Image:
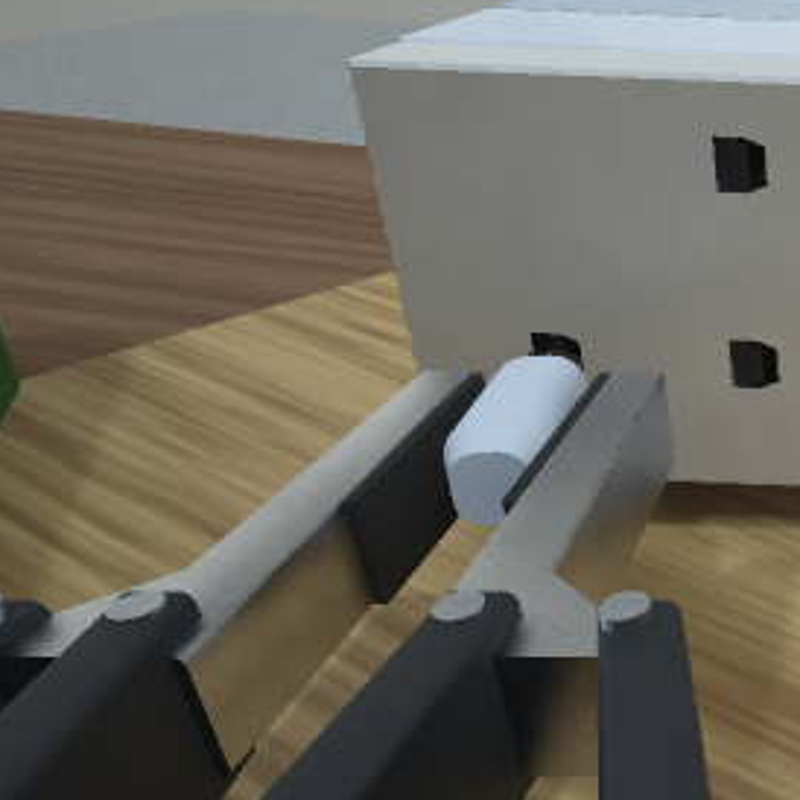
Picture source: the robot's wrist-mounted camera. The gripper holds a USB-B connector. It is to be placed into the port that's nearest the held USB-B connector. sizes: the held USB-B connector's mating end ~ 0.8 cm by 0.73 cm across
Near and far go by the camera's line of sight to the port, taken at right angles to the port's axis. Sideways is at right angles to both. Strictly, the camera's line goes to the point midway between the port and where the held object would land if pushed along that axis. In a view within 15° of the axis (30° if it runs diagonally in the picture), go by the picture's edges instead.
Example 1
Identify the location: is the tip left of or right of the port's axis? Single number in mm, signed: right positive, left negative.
1.7
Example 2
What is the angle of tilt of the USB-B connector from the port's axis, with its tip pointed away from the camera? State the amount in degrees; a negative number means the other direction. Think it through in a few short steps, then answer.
If it were straight, the USB-B connector would be seen about 32° from end-on
It's seen about 19° from end-on
Its back end leans 32 - 19 = 13° towards the camera, so its tip points away from the camera
So: 13
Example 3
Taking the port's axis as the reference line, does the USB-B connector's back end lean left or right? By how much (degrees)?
right, 3 deg
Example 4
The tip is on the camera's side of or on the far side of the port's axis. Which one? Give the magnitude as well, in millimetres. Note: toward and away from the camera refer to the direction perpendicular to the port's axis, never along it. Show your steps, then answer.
Tip at (558, 375), port at (558, 357)
Gap along the axis ≈ 8.3 mm
Pushed straight in, it lands at (576, 353)
Its miss has a component of 13.9 px towards the camera
Scale that way ≈ 5.38 px/mm
Offset = 13.9 / 5.38 = 2.6 mm
So: camera's side, 2.6 mm
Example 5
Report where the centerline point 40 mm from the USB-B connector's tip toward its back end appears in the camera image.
(503, 469)
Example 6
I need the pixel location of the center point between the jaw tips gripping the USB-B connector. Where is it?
(551, 417)
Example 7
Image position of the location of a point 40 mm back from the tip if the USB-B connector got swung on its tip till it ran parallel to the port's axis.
(446, 508)
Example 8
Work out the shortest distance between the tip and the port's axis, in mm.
3.1 mm
